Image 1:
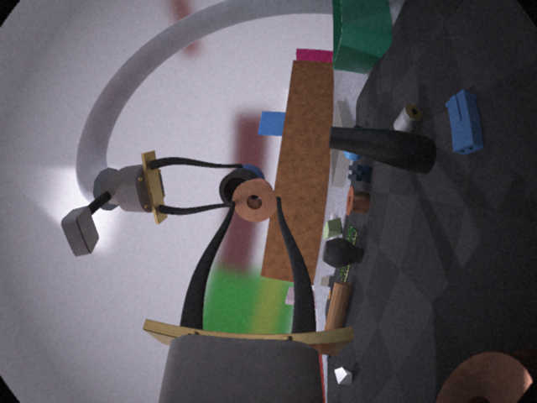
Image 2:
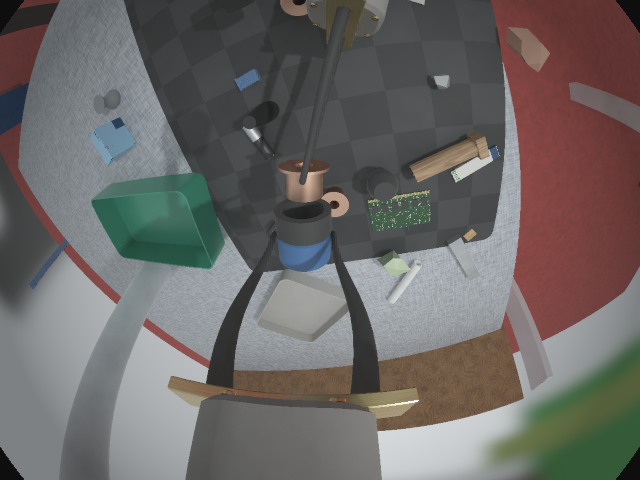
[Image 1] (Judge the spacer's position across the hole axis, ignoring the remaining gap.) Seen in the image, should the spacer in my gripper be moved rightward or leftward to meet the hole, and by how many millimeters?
Leftward, 20 mm

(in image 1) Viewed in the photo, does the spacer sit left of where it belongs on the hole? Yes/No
No

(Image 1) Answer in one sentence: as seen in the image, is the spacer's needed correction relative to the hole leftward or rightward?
Its needed correction is leftward.

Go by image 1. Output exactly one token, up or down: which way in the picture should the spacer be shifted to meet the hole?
down

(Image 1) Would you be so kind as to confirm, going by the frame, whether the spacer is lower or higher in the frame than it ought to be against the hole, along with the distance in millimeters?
Higher, 1 mm
